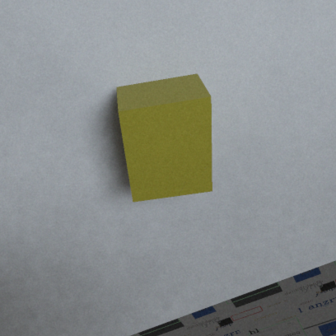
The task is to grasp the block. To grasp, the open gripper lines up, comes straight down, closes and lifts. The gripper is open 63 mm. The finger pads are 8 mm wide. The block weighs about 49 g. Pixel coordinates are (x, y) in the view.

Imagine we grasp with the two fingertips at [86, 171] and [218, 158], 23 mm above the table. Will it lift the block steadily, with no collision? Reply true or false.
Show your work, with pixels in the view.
Way in: clear.
The fingers overlap it by 6 mm from their tips.
Width at the pads: 39 mm
Once gripped, the pads press on it head-on.
Weight: about 49 g
Center of mass: [164, 139], 9 mm horizontally from the middle of where it's gripped
The pads can hold that.
Answer: true
